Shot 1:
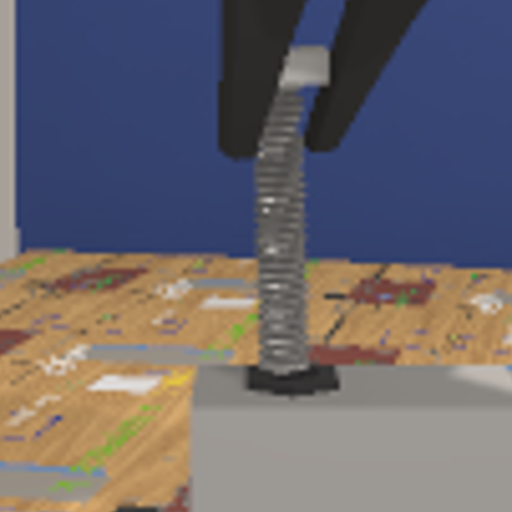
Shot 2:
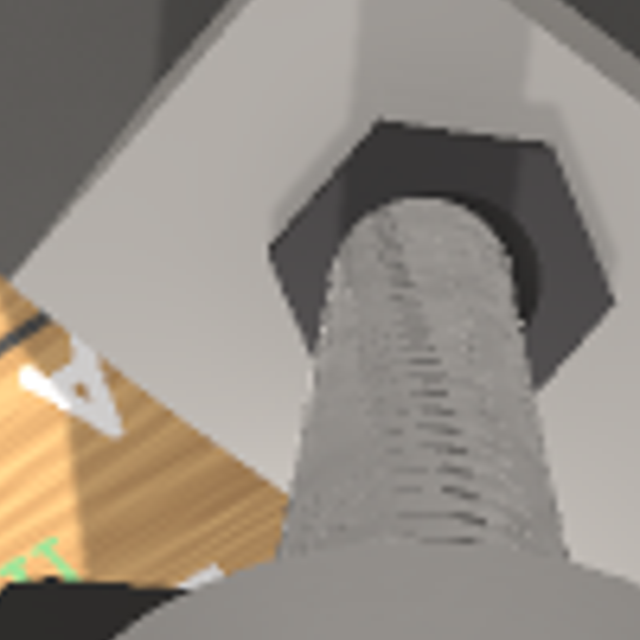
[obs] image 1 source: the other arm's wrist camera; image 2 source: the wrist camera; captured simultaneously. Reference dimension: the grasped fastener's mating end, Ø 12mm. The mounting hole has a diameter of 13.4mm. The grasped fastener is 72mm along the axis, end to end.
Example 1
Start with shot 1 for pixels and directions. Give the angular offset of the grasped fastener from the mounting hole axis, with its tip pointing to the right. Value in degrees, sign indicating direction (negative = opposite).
+2
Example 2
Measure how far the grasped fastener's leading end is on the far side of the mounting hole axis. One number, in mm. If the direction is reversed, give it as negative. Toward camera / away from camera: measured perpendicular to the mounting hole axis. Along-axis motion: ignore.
-0.3
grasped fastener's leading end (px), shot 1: (284, 366)
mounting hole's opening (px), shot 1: (291, 372)
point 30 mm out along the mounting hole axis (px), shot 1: (293, 242)
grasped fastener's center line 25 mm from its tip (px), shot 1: (281, 258)
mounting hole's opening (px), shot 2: (443, 283)
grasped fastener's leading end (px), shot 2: (421, 276)
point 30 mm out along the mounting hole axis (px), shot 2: (469, 459)
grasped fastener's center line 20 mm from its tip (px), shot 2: (421, 376)
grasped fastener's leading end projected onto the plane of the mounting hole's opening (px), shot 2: (421, 271)
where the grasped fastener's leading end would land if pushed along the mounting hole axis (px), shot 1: (284, 372)
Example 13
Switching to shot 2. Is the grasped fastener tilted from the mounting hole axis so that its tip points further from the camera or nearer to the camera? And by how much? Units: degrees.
1° further
